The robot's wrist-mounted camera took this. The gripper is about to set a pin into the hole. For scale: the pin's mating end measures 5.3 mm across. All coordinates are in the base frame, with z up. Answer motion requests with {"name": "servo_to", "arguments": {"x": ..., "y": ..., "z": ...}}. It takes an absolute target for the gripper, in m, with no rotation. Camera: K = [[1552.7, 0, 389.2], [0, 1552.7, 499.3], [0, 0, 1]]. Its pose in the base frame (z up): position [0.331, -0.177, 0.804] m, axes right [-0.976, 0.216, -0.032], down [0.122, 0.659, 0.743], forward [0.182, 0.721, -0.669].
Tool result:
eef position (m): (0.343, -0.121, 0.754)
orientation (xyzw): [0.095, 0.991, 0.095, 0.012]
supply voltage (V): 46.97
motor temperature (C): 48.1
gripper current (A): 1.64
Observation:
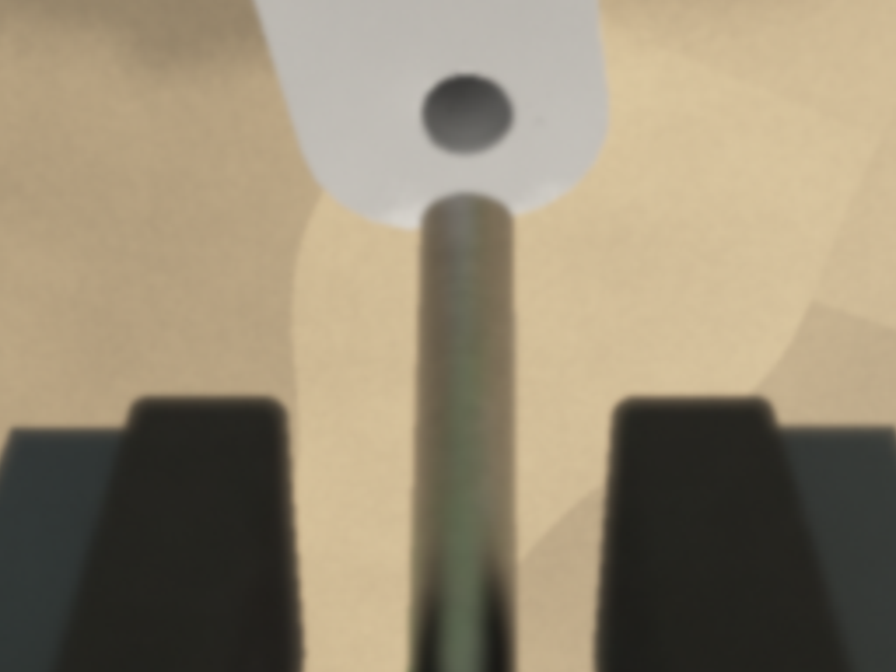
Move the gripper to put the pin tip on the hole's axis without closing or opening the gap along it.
{"name": "servo_to", "arguments": {"x": 0.343, "y": -0.120, "z": 0.754}}

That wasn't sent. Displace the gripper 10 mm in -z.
{"name": "servo_to", "arguments": {"x": 0.343, "y": -0.121, "z": 0.744}}
